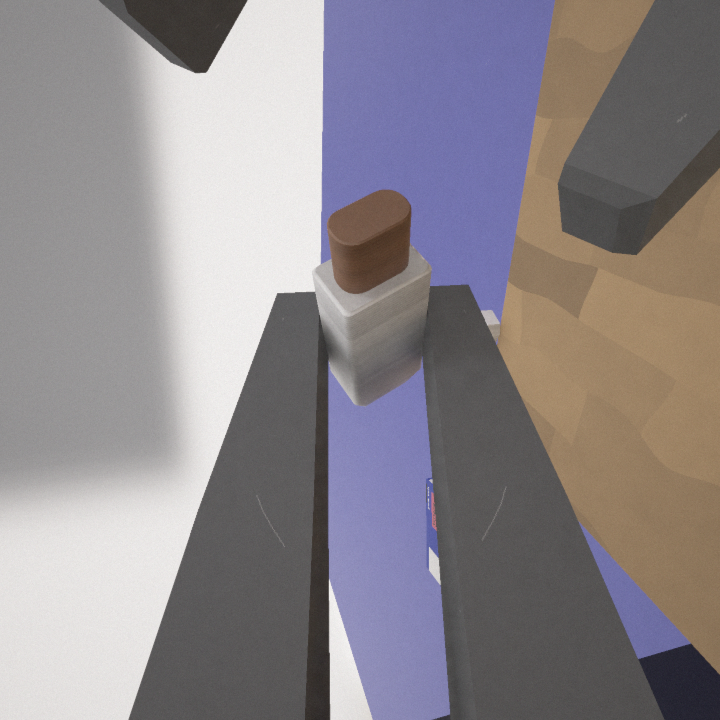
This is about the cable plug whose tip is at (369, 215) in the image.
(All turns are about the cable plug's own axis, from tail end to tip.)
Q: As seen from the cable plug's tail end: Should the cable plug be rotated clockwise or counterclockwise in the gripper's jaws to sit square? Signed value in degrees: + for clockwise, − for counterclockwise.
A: -31
